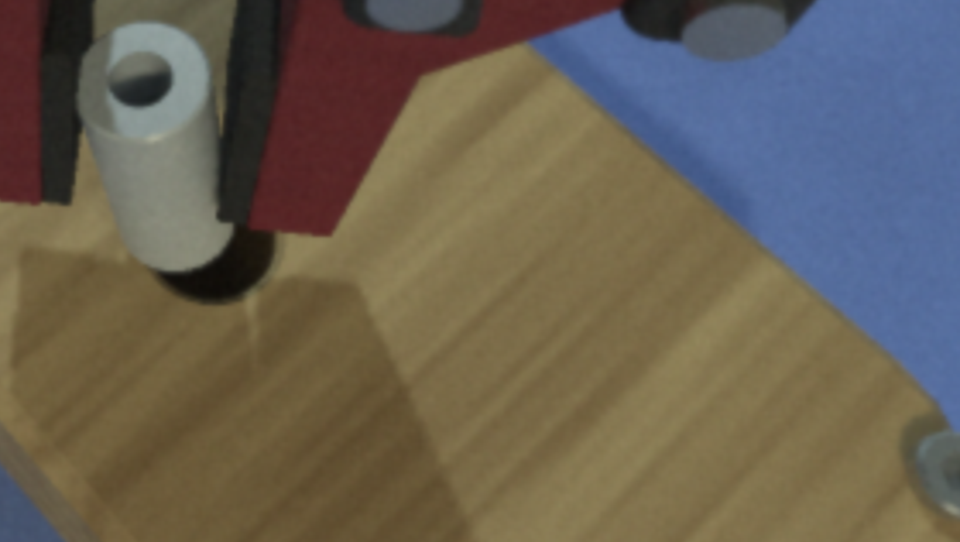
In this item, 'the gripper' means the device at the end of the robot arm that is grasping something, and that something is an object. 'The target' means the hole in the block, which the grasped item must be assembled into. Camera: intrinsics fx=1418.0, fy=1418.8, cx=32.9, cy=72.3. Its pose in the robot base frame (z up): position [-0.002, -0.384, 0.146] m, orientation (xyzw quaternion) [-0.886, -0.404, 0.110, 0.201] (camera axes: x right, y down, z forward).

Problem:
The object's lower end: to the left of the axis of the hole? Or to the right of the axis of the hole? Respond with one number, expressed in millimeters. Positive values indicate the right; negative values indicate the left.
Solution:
-2.9
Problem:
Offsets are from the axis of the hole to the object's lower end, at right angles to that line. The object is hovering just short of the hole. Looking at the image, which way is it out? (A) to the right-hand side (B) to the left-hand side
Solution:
B
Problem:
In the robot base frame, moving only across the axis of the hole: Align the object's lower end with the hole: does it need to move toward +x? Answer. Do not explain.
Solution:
yes
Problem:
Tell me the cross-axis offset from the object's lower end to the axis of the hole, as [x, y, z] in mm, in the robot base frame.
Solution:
[2.0, 2.1, 0.0]
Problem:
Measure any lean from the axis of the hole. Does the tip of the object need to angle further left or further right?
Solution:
Further left
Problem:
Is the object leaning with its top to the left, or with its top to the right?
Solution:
Top to the left
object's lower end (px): (175, 216)
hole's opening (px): (211, 233)
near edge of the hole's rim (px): (199, 295)
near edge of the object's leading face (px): (164, 270)
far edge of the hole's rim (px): (222, 173)
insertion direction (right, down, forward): [0.03, 0.45, 0.89]
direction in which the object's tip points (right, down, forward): [0.19, 0.51, 0.84]
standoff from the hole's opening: 3.5 mm
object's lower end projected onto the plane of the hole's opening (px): (173, 232)
